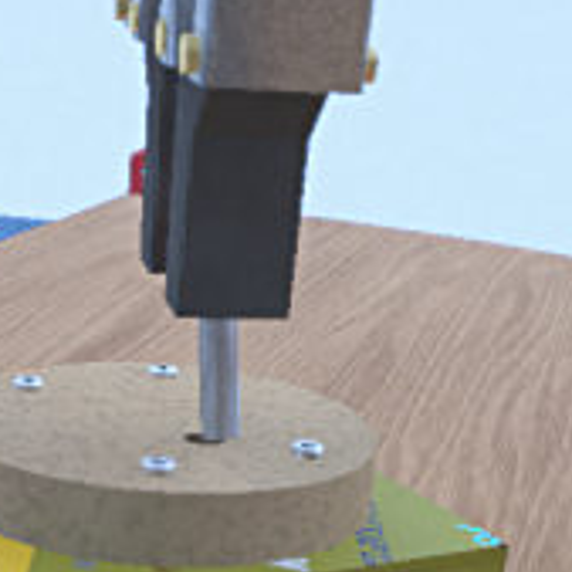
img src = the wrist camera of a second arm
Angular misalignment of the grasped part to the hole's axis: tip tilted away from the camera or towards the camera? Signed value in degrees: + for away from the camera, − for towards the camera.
-3
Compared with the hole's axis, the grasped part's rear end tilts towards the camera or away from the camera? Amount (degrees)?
Away, 3°
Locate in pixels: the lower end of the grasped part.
(220, 435)
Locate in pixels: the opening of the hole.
(204, 439)
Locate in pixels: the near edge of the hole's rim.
(203, 445)
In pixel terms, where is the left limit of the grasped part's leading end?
(201, 435)
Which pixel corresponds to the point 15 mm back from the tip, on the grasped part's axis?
(217, 326)
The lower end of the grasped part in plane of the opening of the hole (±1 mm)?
Yes
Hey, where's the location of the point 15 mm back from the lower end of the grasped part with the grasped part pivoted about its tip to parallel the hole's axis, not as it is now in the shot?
(229, 327)
